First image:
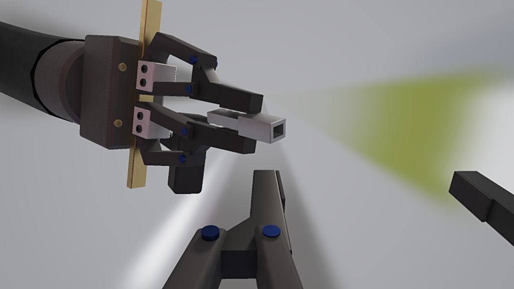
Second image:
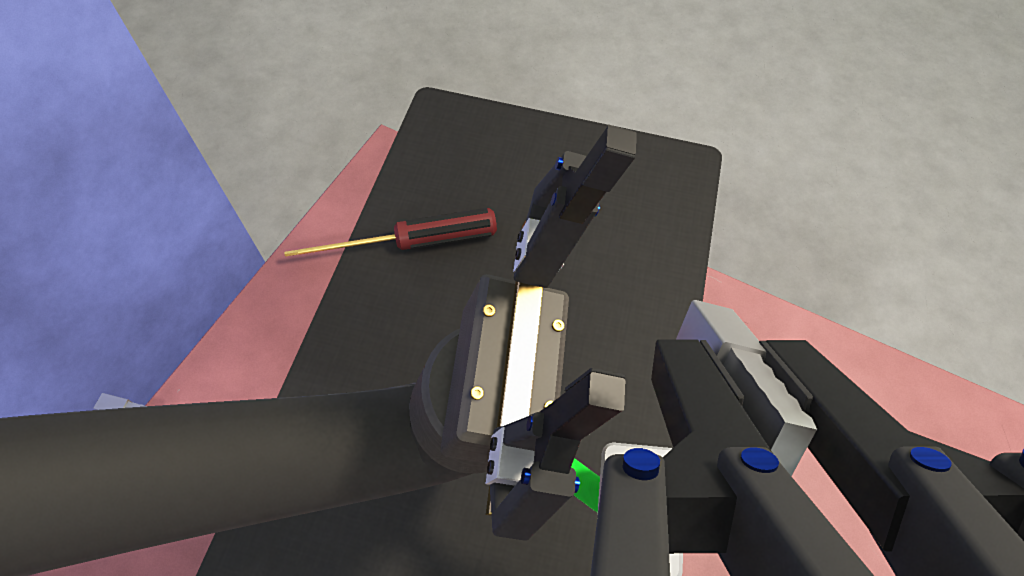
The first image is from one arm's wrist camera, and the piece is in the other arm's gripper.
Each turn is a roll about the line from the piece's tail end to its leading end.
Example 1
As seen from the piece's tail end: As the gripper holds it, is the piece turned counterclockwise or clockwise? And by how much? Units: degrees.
Clockwise, 14 deg
